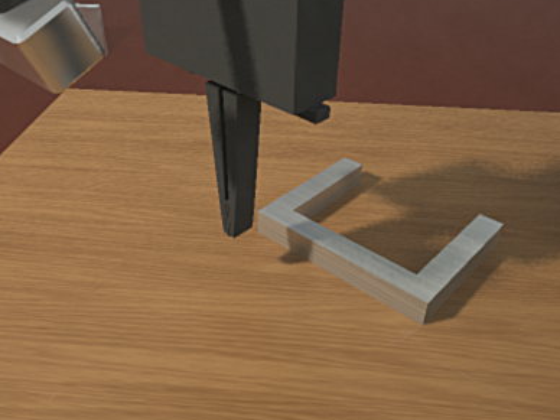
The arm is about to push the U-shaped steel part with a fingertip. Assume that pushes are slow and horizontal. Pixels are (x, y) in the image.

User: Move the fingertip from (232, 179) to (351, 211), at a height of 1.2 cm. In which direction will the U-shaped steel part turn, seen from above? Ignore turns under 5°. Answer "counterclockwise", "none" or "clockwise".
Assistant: clockwise
